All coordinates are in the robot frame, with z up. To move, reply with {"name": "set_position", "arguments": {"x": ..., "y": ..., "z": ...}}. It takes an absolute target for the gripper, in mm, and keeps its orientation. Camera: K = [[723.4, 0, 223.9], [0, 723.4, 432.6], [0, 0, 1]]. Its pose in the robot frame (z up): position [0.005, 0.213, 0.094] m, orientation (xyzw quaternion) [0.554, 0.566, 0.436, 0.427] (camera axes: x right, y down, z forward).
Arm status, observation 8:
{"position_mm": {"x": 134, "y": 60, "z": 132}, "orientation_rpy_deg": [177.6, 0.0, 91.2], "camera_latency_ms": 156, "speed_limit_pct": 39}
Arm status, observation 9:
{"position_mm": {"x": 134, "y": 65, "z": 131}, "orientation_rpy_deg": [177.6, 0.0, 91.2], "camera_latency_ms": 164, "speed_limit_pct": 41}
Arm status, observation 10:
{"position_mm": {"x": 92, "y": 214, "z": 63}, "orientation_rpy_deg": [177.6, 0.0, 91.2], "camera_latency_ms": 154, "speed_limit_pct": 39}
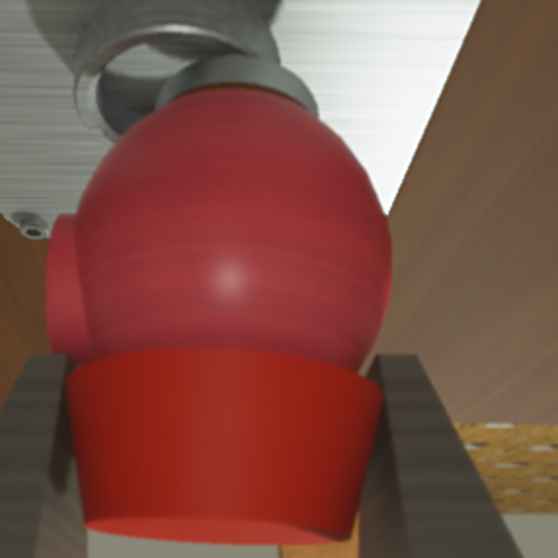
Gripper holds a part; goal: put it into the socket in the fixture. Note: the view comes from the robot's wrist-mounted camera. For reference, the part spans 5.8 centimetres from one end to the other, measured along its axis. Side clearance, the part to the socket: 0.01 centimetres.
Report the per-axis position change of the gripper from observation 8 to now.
{"x": -42, "y": 154, "z": -69}
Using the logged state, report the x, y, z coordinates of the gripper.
{"x": 92, "y": 214, "z": 63}
